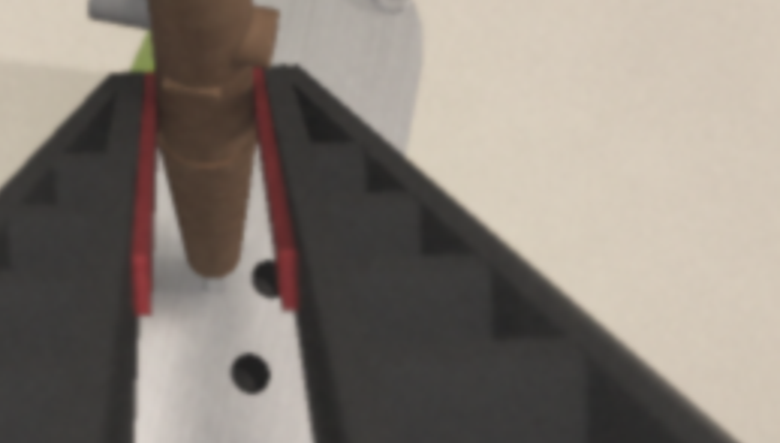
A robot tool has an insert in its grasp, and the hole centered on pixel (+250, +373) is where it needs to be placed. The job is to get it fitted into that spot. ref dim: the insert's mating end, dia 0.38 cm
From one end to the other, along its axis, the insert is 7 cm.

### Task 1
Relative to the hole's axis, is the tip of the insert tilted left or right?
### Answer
right
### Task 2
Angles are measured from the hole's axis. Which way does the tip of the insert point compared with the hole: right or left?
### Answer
Right
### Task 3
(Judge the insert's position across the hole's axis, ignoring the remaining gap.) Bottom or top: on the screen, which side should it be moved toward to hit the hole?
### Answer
bottom
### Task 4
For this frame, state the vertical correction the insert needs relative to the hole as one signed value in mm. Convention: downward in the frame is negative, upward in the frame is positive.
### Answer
-10 mm
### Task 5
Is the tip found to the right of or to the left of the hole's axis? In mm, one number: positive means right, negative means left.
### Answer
-4
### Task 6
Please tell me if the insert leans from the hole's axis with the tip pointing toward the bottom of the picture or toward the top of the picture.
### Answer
down
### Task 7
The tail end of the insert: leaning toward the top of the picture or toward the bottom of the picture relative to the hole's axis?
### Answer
up
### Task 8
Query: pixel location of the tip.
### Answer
(214, 277)
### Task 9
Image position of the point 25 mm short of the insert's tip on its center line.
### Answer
(209, 179)
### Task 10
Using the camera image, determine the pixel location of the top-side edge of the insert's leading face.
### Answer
(213, 260)
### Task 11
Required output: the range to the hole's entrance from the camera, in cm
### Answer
18.3 cm
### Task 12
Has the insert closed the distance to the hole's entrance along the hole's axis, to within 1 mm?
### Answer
yes
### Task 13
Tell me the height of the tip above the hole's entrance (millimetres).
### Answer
1
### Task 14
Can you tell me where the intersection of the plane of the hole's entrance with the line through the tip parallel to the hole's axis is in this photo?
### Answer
(213, 279)
